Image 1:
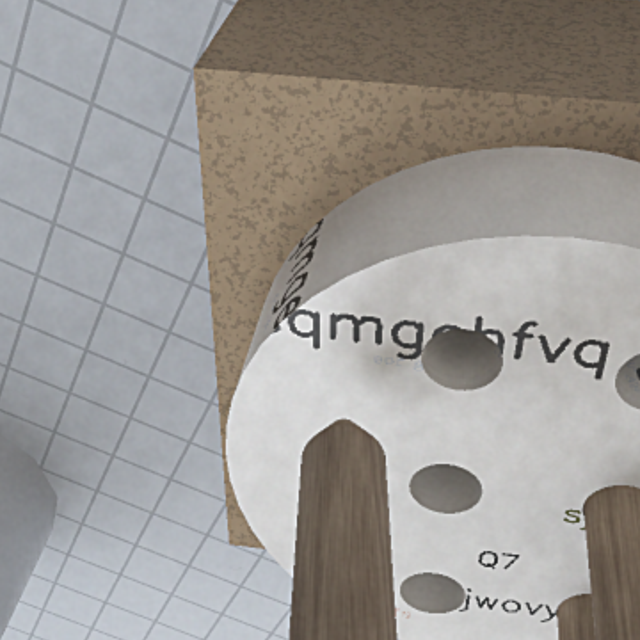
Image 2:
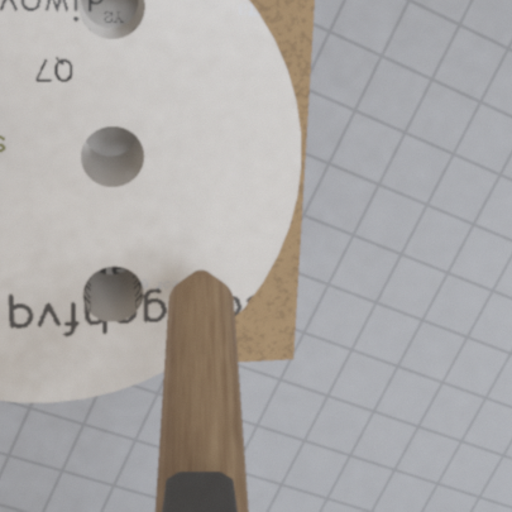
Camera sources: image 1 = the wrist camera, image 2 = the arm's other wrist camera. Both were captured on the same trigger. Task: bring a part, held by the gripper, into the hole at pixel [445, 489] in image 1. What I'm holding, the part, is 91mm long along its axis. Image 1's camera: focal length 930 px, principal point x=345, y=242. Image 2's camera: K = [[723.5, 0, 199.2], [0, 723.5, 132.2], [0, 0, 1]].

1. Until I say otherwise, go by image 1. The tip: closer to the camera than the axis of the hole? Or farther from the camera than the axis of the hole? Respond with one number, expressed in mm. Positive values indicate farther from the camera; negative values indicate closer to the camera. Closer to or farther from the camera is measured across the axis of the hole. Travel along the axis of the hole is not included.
-25.8

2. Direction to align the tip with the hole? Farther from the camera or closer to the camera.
Farther

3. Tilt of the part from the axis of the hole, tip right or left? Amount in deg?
Left, 7°

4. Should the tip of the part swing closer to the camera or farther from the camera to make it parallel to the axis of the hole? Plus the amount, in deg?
Closer, 11°

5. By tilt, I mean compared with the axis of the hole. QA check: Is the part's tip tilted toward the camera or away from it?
The tip is tilted 11° away from the camera.

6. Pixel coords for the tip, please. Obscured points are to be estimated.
x=343, y=431

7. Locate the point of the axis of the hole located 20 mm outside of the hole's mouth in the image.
x=440, y=572

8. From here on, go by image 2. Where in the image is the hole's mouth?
x=112, y=157

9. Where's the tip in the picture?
x=201, y=279

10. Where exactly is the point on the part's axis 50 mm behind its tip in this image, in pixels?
x=201, y=454

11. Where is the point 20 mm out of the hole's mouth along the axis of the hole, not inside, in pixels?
x=114, y=182

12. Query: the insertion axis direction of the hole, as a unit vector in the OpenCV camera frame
[-0.13, -0.23, 0.96]

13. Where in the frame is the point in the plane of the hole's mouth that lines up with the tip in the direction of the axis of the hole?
x=194, y=258

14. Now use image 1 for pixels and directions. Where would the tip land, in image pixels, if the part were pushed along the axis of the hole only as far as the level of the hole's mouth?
x=352, y=384
